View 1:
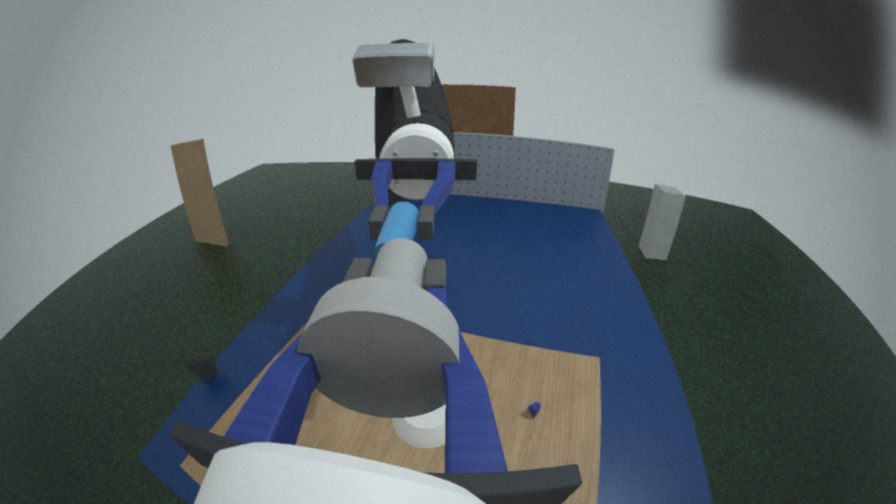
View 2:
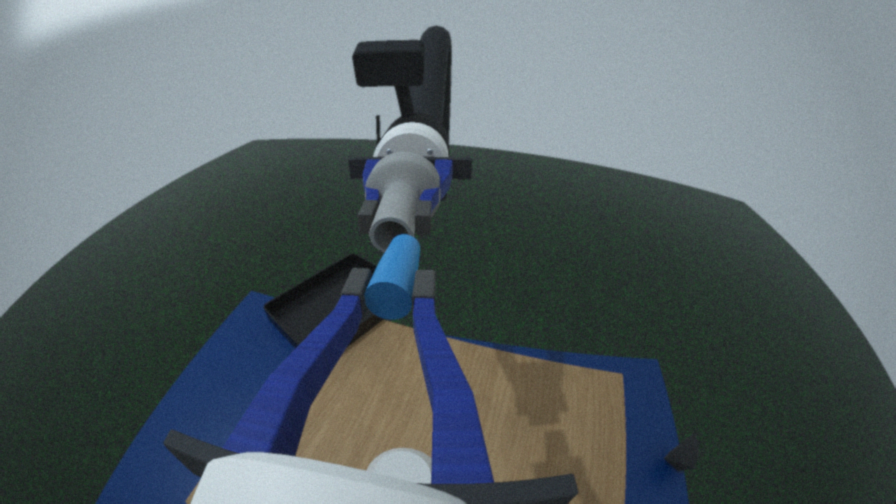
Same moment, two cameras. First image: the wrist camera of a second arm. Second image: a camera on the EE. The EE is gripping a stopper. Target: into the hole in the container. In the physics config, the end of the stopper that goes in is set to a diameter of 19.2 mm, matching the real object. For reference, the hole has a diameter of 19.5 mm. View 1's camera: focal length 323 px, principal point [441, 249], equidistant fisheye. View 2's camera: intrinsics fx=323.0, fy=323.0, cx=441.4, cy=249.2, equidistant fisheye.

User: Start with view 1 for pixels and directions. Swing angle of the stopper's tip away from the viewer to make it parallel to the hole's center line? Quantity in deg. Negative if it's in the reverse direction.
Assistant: -4.7
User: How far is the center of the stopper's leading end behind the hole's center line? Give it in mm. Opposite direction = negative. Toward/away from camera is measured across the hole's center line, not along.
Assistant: 4.4
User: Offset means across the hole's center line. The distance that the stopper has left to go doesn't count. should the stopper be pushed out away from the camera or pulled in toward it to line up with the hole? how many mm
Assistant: pulled in toward the camera, 4.4 mm
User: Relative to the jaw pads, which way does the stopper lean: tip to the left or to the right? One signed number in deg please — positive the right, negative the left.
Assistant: -3.8
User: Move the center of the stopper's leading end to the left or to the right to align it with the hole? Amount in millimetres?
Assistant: 7.5 mm right
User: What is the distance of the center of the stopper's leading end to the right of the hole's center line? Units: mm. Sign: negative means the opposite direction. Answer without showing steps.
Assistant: -7.5
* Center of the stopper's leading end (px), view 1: [388, 255]
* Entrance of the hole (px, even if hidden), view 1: [402, 260]
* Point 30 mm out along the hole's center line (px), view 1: [409, 233]
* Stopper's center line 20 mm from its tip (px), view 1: [396, 236]
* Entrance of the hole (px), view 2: [391, 236]
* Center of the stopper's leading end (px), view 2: [405, 247]
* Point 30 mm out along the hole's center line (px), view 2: [382, 270]
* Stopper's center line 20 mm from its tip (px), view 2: [398, 268]
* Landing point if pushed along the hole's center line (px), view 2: [406, 240]
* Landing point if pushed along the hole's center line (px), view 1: [386, 263]
